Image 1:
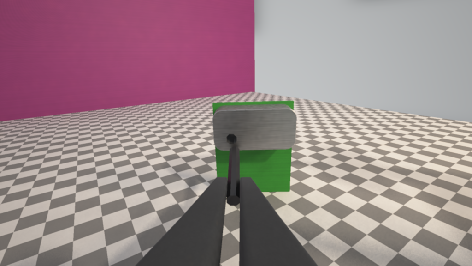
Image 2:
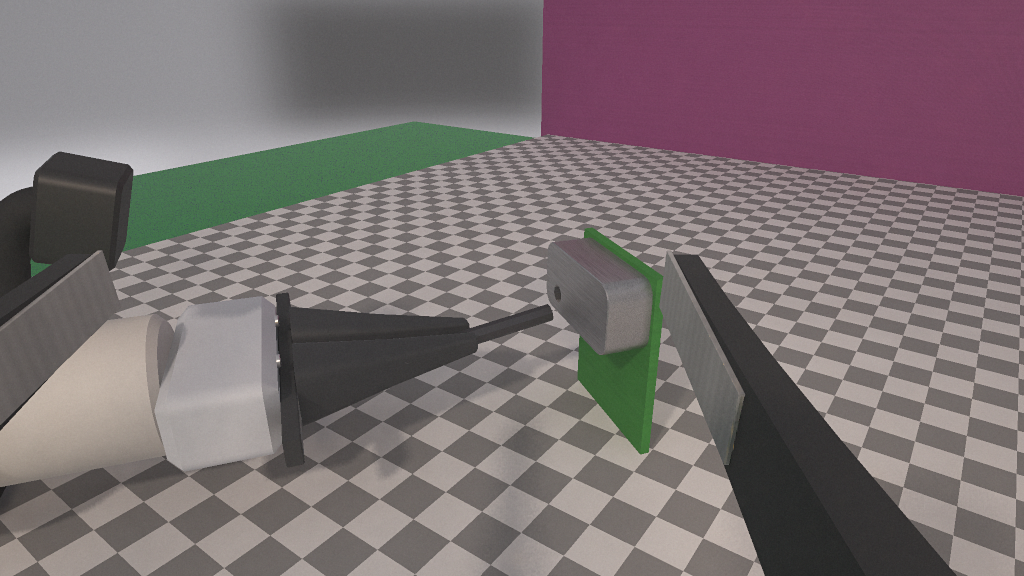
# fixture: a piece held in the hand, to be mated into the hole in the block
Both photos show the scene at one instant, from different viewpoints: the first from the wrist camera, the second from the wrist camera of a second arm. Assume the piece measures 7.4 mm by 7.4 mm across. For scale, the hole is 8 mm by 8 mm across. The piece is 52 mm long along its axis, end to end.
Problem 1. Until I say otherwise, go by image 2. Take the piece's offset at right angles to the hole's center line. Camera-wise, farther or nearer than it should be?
Farther

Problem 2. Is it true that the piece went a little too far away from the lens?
Yes

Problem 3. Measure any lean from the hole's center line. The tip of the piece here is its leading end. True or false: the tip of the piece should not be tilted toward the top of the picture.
True

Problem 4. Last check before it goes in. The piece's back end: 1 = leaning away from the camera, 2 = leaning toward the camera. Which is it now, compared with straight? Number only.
1

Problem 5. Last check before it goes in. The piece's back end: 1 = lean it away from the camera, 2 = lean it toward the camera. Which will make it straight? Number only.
2

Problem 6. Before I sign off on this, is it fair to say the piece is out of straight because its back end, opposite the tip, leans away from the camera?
Yes

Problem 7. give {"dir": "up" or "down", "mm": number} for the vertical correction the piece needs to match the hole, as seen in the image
{"dir": "up", "mm": 8.0}

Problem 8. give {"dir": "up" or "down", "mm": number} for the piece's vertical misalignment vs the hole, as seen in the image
{"dir": "down", "mm": 8.0}

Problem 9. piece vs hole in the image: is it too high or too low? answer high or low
low
